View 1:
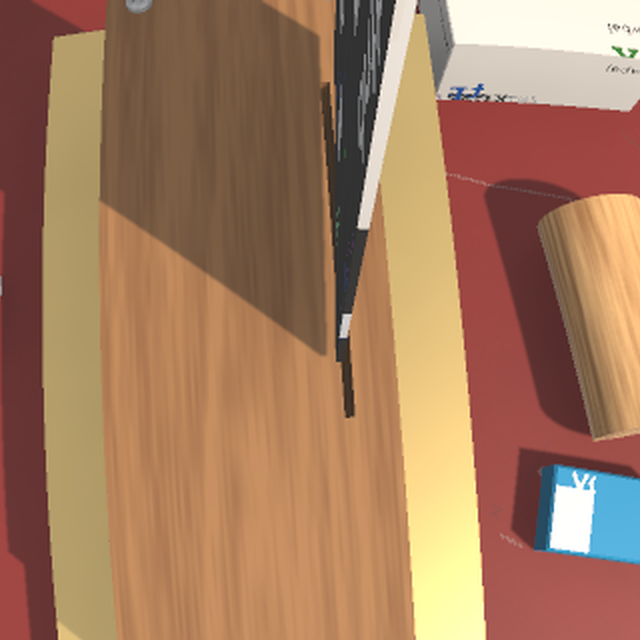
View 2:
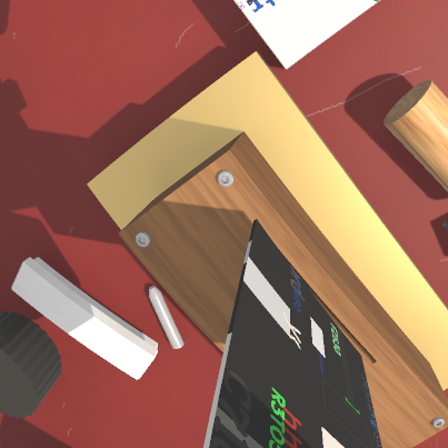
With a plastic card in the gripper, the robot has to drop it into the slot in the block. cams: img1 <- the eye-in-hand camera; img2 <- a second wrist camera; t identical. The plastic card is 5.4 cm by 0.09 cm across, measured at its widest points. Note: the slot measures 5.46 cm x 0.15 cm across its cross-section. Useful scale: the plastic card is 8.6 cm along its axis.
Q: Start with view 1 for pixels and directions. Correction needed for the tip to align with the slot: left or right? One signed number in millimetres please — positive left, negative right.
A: -1.2
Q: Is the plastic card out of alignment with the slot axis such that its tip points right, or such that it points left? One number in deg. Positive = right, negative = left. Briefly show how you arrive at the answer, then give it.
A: Tip at [337, 182]
30 mm back along its center line: [347, 75]
If it were straight, that would be at [357, 68]
The difference has a component of 8.5 px left
At about 9.23 px/mm, that's 8.5 / 9.23 = 0.9 mm
Its back end leans asin(0.9 / 30) = 2° that way, so its tip points right
=> 2
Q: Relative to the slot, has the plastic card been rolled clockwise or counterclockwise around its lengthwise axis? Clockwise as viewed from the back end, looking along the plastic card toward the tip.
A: clockwise
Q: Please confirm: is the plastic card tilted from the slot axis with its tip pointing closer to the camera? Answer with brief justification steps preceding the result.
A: If it were straight, the plastic card would be seen about 27° from end-on
It's seen about 25° from end-on
Its back end leans 27 - 25 = 2° closer to the camera, so its tip points farther from the camera
=> no
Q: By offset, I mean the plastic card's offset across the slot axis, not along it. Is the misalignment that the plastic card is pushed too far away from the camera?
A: Yes
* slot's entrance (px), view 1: [336, 235]
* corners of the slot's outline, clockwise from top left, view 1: [320, 86], [329, 86], [355, 411], [344, 411]
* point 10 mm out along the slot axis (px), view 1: [342, 207]
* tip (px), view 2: [311, 294]
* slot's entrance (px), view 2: [324, 306]
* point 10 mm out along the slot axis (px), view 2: [326, 323]
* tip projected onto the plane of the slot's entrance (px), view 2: [310, 288]
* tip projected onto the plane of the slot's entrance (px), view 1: [336, 193]
